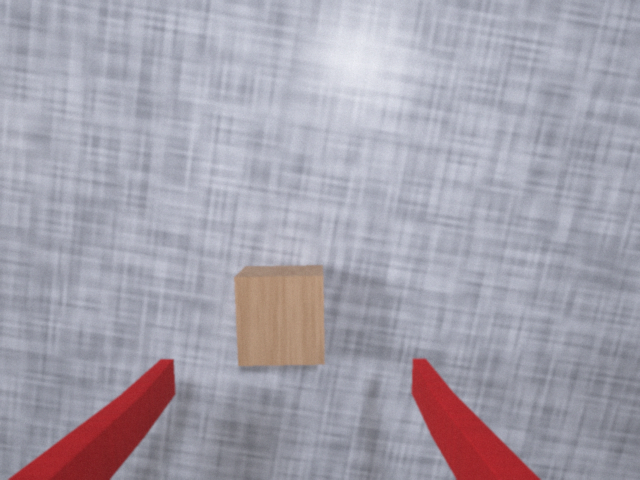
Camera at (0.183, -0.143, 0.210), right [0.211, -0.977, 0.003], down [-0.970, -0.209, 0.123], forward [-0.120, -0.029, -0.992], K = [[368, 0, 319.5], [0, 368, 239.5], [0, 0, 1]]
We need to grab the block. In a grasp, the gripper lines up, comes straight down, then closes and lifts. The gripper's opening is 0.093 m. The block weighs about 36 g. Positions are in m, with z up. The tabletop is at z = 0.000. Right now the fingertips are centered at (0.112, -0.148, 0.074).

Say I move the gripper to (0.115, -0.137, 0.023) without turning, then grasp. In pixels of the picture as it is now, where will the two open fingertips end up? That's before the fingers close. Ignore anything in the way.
(191, 319) and (368, 318)

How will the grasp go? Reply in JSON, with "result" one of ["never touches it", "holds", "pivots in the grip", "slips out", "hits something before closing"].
{"result": "holds"}
